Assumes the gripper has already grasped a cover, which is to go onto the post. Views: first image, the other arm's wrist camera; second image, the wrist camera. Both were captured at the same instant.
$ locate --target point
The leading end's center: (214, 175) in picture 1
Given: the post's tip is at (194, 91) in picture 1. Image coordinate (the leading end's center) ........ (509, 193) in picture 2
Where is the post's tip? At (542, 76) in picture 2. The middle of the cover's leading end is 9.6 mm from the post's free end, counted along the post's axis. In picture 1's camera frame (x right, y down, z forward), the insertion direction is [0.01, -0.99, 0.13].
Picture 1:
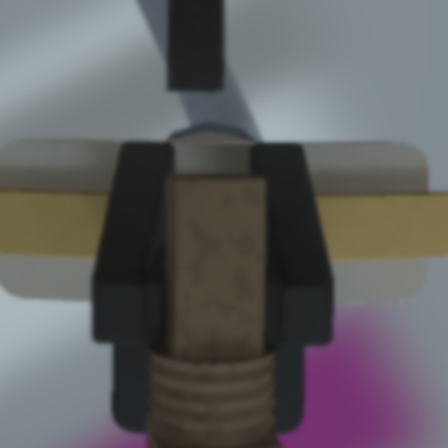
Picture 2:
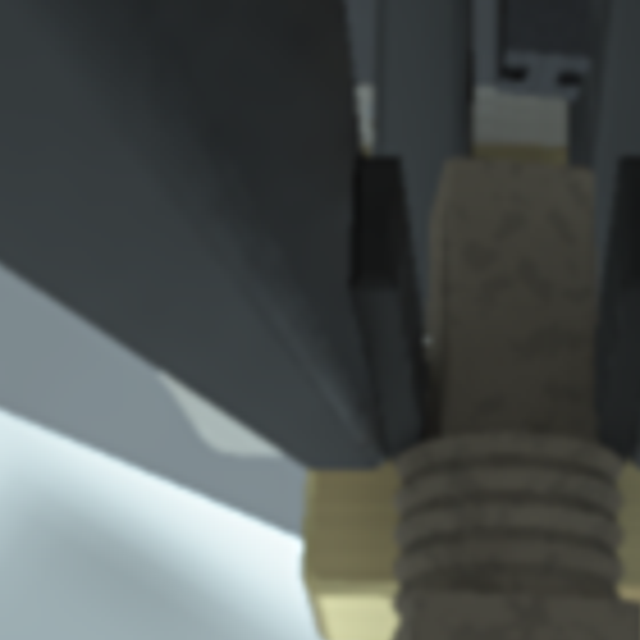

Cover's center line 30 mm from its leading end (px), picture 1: (211, 426)
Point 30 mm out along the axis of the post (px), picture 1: (192, 349)
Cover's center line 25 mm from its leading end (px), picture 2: (508, 543)
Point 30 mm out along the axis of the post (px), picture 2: (544, 475)
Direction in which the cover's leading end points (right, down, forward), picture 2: [0.01, -0.99, 0.16]
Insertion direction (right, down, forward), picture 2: [0.01, -0.99, 0.16]
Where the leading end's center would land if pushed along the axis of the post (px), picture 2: (509, 77)
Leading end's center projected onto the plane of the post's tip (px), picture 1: (214, 91)
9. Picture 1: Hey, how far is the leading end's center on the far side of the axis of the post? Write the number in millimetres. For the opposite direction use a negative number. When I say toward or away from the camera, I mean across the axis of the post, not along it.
-0.1
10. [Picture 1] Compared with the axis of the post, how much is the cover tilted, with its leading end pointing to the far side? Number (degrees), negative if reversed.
0
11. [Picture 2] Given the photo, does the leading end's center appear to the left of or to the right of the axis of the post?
Left
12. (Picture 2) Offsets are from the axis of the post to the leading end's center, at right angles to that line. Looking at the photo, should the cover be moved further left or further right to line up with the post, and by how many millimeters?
Further right, 2.3 mm
